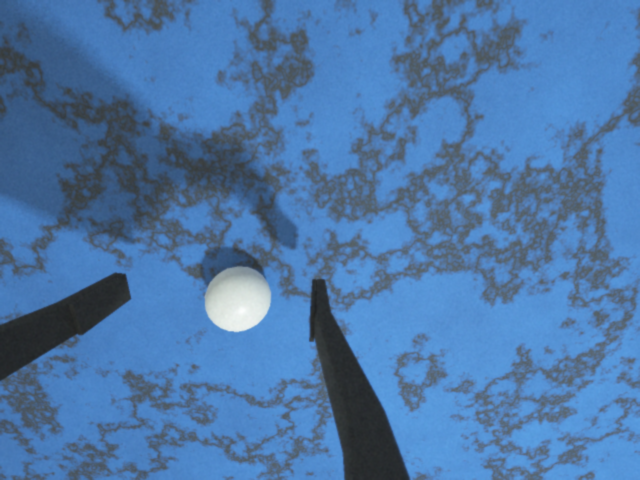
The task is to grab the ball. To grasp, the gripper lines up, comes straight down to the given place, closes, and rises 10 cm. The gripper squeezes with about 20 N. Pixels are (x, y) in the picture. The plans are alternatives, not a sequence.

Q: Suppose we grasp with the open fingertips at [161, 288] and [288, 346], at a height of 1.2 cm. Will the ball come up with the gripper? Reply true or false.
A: false

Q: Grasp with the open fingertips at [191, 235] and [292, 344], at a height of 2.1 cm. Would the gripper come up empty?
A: No

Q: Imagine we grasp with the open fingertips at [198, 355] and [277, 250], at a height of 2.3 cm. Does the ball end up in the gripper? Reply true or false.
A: true

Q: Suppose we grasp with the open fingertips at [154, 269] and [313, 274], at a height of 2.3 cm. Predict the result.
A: It slips out as the fingers close.

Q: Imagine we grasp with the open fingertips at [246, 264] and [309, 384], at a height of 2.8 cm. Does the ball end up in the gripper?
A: No.

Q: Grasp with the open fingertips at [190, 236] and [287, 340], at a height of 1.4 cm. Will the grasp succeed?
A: Yes

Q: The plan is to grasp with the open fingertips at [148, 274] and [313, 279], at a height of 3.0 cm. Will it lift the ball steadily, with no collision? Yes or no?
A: No

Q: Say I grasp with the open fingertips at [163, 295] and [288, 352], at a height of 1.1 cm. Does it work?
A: No.

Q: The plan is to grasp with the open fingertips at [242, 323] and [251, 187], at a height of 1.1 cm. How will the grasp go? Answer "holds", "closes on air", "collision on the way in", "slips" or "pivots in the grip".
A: holds

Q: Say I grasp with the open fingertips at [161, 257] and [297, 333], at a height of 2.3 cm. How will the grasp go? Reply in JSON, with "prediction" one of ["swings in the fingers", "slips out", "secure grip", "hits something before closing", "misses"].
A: {"prediction": "secure grip"}
